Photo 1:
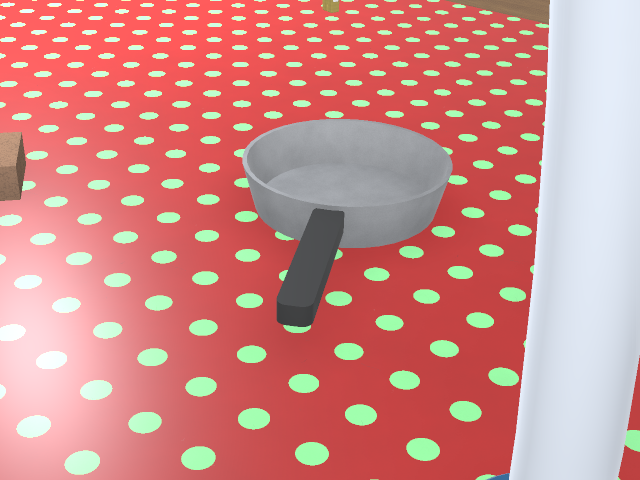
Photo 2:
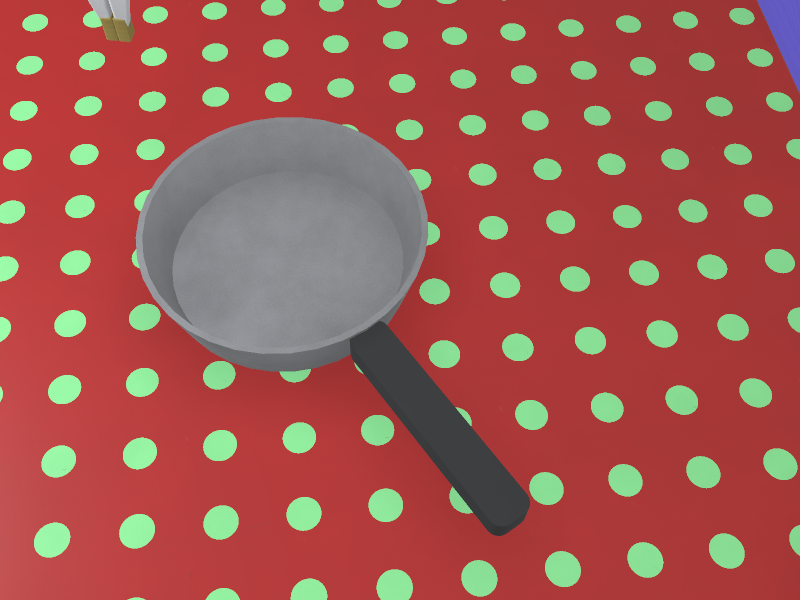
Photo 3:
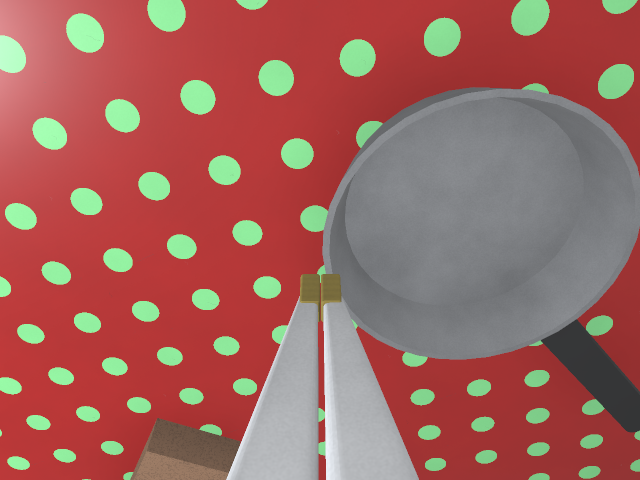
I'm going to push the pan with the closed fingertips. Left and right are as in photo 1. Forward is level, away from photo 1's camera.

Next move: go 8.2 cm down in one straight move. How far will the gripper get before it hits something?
All the way
